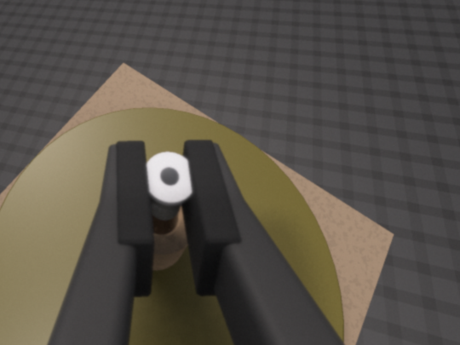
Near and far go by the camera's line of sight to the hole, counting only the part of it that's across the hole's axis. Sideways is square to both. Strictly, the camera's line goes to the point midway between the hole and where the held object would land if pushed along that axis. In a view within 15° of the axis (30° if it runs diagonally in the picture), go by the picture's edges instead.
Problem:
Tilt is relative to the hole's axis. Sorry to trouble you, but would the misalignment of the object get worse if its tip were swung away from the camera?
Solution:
No
